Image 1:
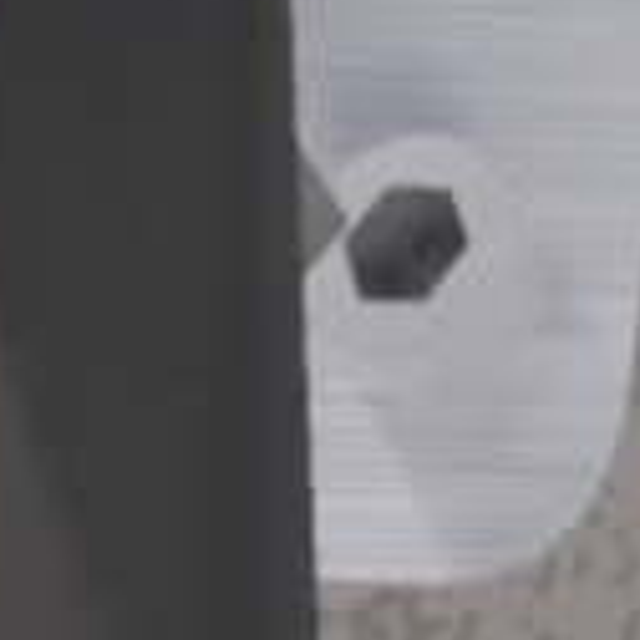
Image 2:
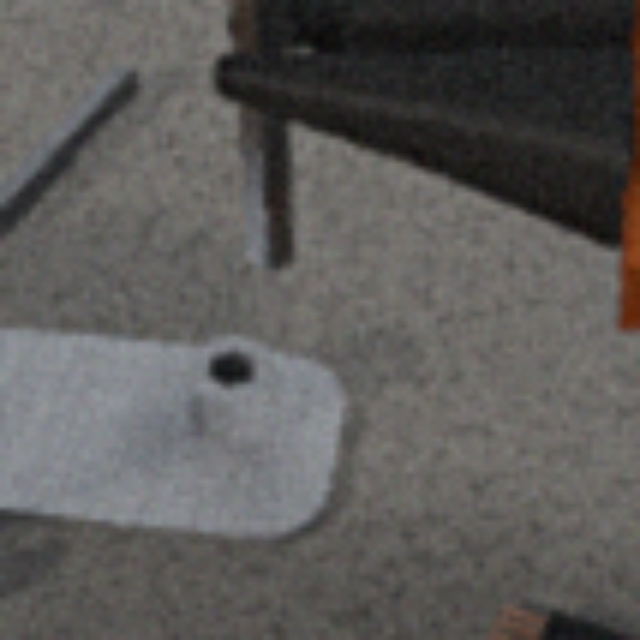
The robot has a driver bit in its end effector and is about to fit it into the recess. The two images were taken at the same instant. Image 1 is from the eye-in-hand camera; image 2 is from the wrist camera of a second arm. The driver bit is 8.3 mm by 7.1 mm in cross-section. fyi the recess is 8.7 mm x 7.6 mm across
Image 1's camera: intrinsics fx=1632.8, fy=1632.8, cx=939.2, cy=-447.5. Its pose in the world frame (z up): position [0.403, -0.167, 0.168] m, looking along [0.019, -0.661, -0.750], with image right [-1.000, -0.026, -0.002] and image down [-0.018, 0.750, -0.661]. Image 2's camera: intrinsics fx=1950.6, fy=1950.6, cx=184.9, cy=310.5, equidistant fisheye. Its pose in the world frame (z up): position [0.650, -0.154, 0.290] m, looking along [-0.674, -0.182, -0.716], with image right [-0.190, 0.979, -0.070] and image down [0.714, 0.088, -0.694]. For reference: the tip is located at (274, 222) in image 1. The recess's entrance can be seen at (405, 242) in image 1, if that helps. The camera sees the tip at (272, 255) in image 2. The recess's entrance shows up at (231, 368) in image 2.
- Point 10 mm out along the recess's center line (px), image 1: (366, 188)
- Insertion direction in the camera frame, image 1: [0.00, 0.66, 0.75]
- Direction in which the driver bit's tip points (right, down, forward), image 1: [-0.03, 0.66, 0.75]
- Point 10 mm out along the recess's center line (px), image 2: (228, 326)
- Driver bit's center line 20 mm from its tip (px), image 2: (267, 155)
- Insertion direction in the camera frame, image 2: [0.07, 0.69, 0.72]
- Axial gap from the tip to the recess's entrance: 25.6 mm
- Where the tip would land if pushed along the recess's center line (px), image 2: (278, 367)
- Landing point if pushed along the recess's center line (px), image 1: (396, 363)
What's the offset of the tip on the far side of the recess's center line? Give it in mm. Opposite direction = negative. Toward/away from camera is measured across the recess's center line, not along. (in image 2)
-0.4
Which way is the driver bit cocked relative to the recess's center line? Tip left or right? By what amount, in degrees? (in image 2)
0.4 deg left
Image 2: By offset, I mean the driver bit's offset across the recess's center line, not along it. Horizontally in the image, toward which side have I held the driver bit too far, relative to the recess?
The right.
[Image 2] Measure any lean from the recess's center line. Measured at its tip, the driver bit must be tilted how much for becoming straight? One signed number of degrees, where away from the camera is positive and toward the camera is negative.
+2.1°
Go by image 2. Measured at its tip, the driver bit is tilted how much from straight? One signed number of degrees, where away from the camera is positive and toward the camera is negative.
-2.1°
